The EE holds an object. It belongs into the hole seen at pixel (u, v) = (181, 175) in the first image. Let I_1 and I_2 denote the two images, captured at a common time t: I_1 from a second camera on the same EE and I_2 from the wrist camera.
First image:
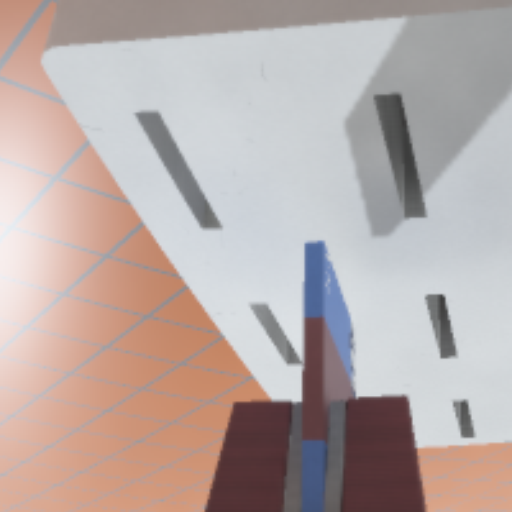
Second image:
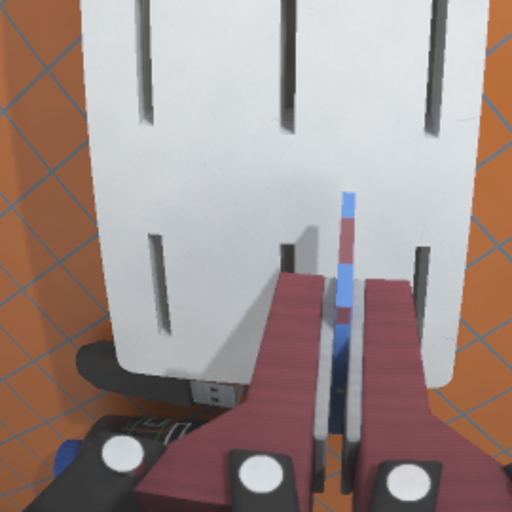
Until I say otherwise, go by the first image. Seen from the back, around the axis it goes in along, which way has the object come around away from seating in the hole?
Clockwise
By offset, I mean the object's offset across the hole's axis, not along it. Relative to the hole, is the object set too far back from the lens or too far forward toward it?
Too far back from the lens, 10.6 mm.
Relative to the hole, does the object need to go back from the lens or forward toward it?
Forward toward the lens, 10.6 mm.
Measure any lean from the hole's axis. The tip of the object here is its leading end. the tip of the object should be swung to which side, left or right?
right
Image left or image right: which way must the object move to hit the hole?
Image left
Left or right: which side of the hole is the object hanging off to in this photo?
right
